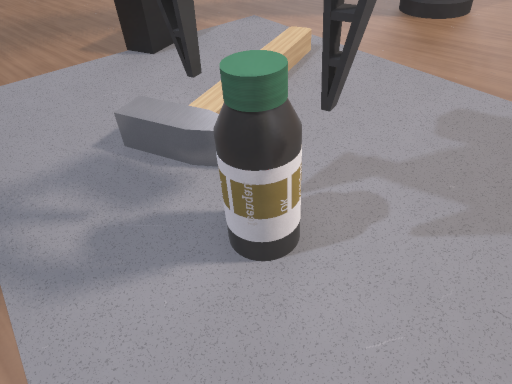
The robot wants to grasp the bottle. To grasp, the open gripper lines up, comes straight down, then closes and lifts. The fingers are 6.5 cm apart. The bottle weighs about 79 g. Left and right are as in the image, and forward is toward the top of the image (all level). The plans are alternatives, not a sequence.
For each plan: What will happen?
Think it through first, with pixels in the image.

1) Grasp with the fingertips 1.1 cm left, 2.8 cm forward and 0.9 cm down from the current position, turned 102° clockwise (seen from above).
Open fingertips: (180, 107) and (279, 63)
Their height above the table: 7.9 cm
Way in: clear.
Between the pads: nothing. They close 0.9 cm to the side of it.
Answer: The fingers miss it, and close on air.

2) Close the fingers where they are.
Open fingertips: (197, 75) and (324, 106)
Their height above the table: 8.9 cm
Way in: clear.
The fingers overlap it by 1.2 cm from their tips.
Width at the pads: 2.7 cm
Once gripped, the pads press on it head-on.
Weight: about 79 g
Center of mass: (260, 171), 0.1 cm horizontally from the middle of where it's gripped
The pads can hold that.
Answer: It's held firmly, and lifts cleanly.

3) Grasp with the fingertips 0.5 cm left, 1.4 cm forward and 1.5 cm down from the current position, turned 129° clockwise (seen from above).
Open fingertips: (179, 120) and (309, 94)
Their height above the table: 7.4 cm
Way in: clear.
The fingers overlap it by 2.7 cm from their tips.
They meet a corner or a slope.
That's too steep for friction to hold.
Answer: It slips out as the fingers close.
